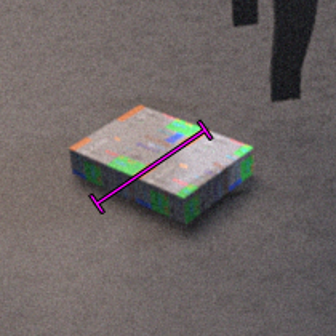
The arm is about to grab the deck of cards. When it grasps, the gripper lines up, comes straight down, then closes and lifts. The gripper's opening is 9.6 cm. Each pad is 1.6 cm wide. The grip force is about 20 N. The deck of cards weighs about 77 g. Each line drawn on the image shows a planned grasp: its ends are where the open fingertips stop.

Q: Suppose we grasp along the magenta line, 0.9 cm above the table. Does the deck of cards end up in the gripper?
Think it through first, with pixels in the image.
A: Open fingertips: (96, 203) and (205, 130)
Way in: clear.
The fingers overlap it by 0.8 cm from their tips.
Width at the pads: 6.2 cm
Once gripped, the pads press on it head-on.
Weight: about 77 g
Center of mass: (161, 160), 0.1 cm horizontally from the middle of where it's gripped
The pads can hold that.
Answer: Yes
